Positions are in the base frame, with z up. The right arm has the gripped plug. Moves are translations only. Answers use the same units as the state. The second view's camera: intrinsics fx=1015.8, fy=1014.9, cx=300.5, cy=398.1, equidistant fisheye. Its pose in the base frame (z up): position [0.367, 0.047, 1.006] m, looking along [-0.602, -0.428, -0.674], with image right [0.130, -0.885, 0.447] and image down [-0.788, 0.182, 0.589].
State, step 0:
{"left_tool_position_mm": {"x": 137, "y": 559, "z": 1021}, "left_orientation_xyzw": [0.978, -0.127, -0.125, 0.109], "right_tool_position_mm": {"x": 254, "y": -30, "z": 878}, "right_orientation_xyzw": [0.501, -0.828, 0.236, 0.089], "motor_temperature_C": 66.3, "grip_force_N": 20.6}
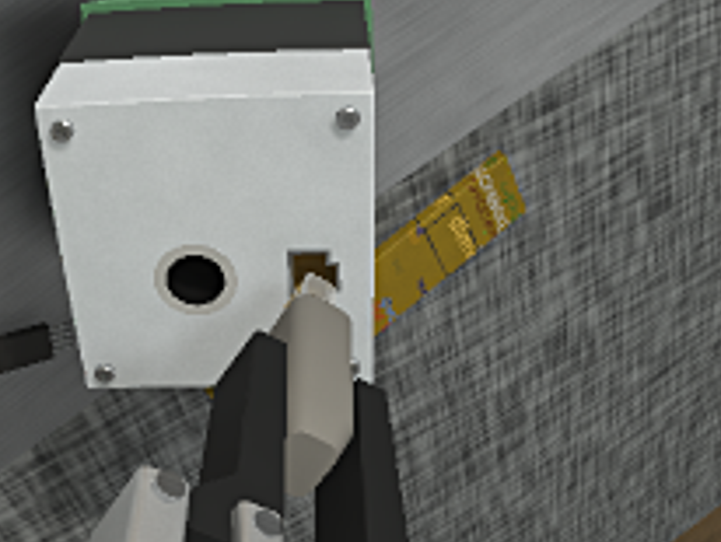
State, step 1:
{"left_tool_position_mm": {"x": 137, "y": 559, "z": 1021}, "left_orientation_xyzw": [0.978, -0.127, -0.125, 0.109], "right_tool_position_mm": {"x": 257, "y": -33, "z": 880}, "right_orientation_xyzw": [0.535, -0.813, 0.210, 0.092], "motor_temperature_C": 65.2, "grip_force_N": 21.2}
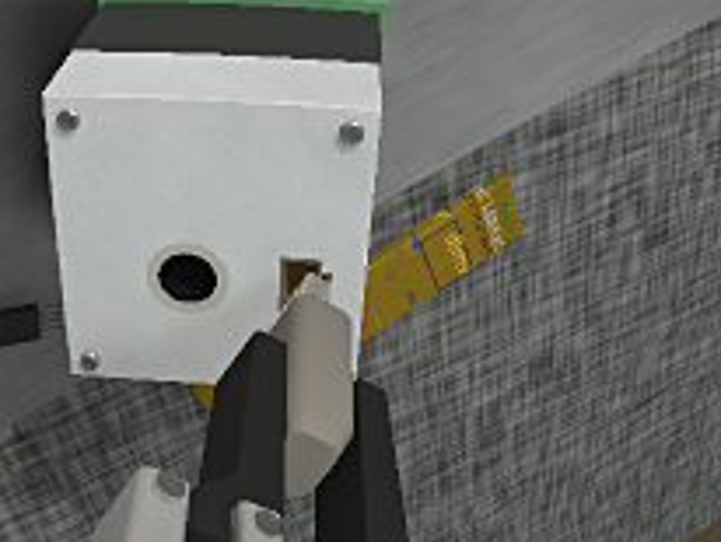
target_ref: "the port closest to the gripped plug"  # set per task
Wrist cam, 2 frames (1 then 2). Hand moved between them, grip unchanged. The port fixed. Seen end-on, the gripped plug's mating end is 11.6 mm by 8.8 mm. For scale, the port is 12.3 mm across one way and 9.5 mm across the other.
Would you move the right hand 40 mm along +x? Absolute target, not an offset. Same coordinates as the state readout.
{"x": 297, "y": -33, "z": 880}
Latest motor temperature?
65.2 C
